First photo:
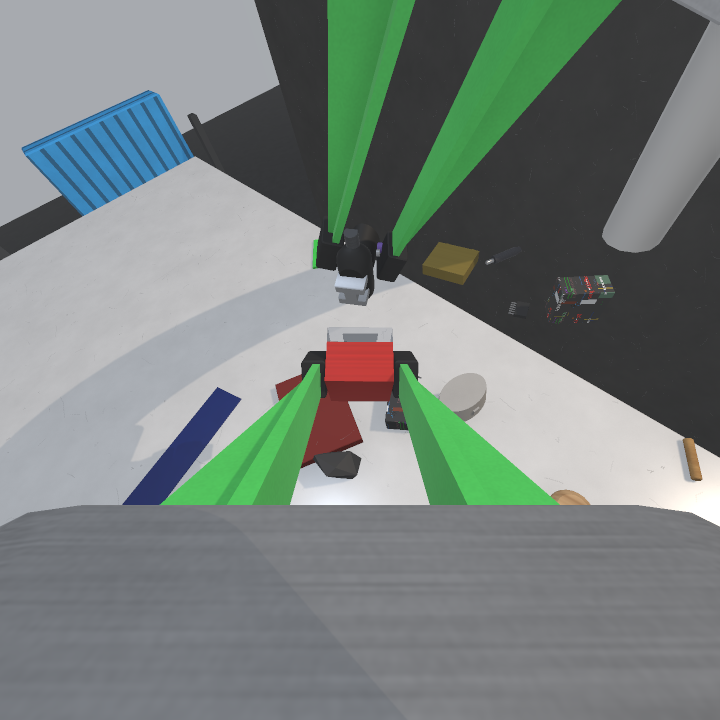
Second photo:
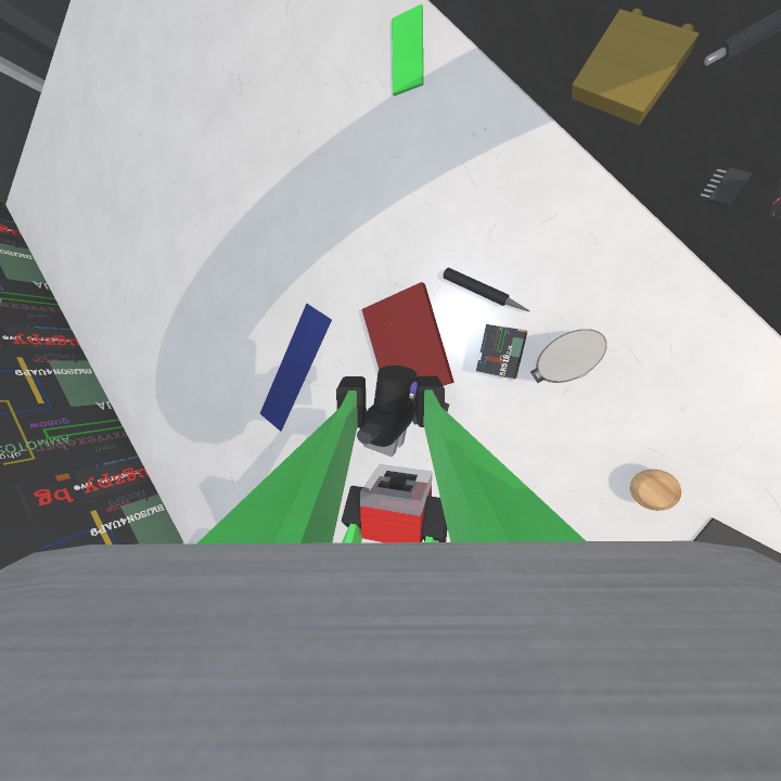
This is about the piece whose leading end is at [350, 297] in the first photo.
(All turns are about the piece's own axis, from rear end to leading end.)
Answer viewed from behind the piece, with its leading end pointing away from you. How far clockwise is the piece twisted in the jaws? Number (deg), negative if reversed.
22.5
